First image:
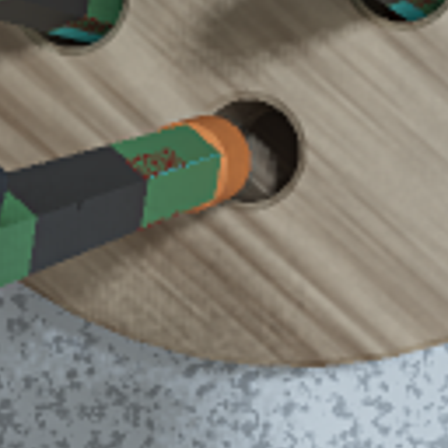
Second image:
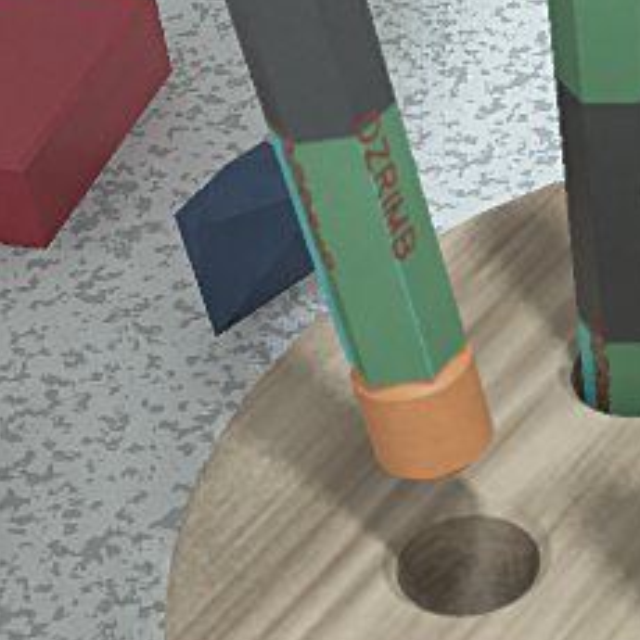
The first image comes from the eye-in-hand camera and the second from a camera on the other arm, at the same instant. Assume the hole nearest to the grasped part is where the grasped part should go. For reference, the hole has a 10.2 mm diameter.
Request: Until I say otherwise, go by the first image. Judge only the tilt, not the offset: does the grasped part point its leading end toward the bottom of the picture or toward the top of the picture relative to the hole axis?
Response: Up
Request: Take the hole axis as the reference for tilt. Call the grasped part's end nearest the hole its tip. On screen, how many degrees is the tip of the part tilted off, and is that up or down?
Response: 7°, up
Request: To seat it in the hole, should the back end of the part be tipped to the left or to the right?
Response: right
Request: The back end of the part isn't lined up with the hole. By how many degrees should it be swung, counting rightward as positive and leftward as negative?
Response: +5°
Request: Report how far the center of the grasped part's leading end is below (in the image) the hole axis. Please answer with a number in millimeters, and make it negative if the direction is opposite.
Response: +0.8
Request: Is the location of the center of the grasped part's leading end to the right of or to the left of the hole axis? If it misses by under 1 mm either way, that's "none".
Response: Left
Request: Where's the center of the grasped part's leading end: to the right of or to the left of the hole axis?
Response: Left
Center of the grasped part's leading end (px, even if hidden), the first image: [211, 158]
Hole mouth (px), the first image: [246, 151]
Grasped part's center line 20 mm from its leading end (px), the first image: [134, 184]
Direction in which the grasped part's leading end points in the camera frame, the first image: [0.19, -0.13, 0.97]
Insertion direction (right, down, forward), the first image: [0.10, -0.01, 1.00]
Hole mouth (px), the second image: [467, 556]
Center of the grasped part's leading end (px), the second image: [438, 451]
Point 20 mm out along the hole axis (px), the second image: [433, 338]
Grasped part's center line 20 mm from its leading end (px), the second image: [361, 206]
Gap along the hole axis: 9.0 mm
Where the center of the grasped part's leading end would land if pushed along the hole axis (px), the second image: [453, 544]
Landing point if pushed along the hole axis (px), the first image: [232, 158]
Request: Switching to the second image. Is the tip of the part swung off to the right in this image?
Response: Yes.
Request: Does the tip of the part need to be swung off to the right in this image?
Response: No.
